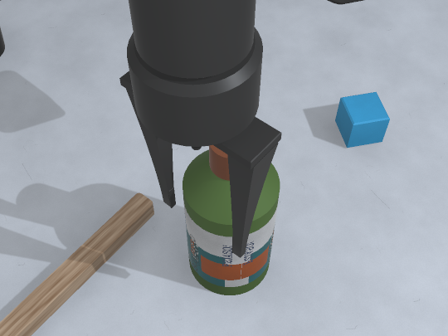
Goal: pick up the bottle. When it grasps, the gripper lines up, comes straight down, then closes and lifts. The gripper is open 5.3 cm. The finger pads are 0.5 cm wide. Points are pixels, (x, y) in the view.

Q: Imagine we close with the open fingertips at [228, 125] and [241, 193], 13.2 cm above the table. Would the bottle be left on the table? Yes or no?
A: No
